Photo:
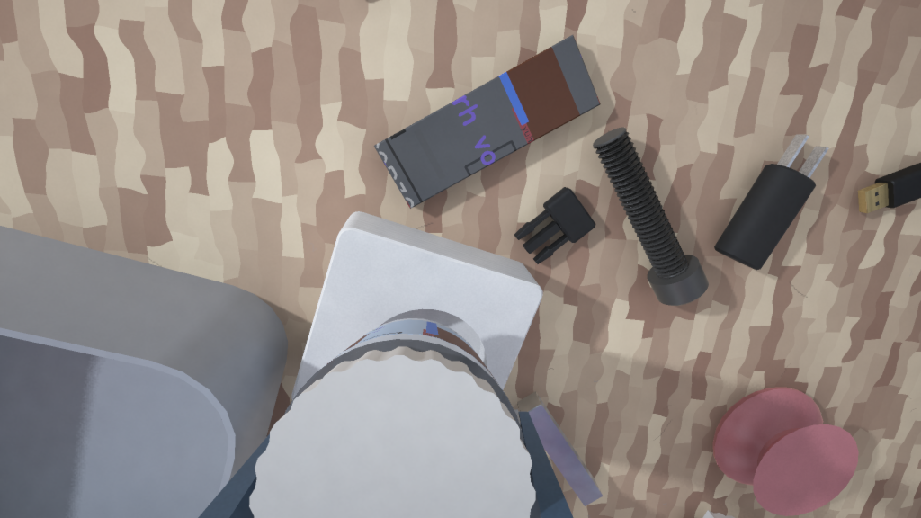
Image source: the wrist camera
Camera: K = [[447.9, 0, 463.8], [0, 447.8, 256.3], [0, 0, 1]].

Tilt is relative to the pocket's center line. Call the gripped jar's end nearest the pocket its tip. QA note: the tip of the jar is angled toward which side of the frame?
Right
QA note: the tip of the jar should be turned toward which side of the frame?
Left
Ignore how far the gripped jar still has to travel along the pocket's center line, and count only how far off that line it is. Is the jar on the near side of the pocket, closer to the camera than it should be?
Yes
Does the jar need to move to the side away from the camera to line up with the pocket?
Yes
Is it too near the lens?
Yes
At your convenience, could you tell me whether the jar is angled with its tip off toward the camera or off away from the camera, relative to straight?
Away
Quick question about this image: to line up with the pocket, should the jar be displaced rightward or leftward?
It should be displaced rightward.
